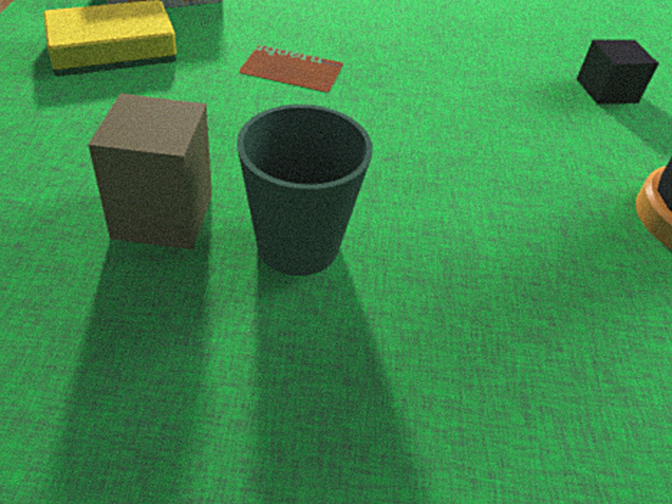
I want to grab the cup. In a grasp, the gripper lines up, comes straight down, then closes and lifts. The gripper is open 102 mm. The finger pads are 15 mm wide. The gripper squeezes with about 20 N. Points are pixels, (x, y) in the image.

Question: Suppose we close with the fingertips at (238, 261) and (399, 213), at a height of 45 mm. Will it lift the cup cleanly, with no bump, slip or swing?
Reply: No.
